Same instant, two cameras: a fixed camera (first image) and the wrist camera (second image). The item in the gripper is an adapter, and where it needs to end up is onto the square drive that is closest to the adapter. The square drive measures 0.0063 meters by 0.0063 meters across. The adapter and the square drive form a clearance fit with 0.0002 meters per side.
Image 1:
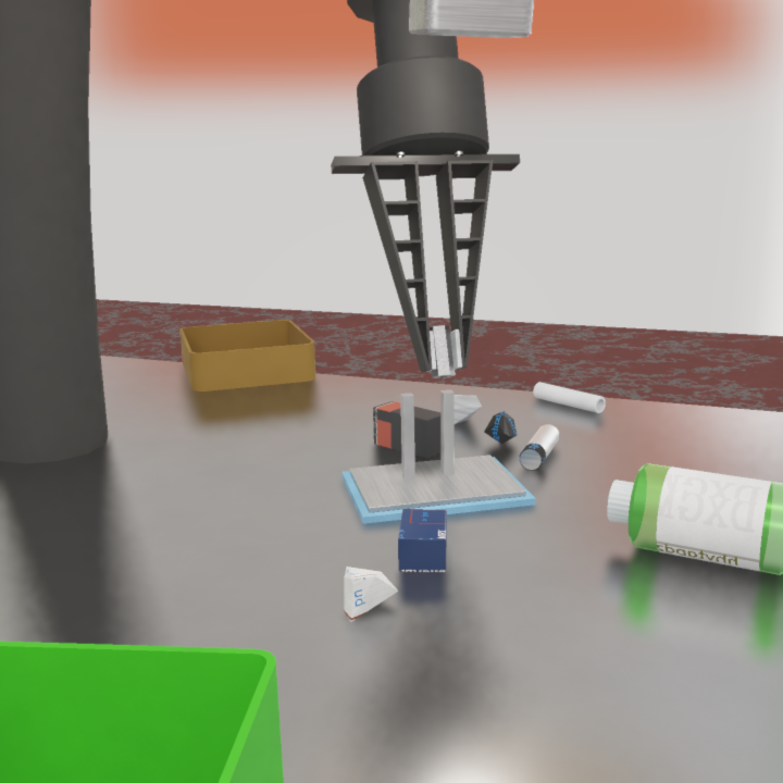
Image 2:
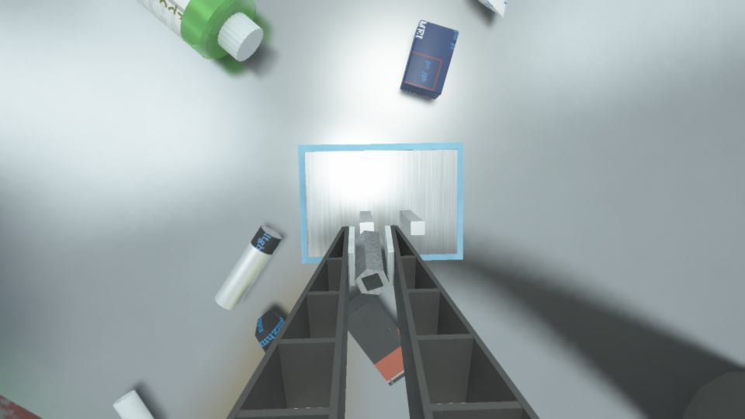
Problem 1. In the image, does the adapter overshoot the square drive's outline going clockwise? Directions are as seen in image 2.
No.
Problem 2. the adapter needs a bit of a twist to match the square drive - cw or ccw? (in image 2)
cw
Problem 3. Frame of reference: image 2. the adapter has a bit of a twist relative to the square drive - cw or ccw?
ccw
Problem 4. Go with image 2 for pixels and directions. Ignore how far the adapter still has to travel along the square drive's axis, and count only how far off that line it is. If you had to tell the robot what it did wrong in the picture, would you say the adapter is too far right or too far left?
I'd say it's too far right.
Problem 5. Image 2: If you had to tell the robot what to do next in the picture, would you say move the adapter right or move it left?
I'd say move it left.
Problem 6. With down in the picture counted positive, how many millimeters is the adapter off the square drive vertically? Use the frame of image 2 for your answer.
4 mm
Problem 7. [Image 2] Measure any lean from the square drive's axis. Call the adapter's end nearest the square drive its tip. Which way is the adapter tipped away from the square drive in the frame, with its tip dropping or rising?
rising
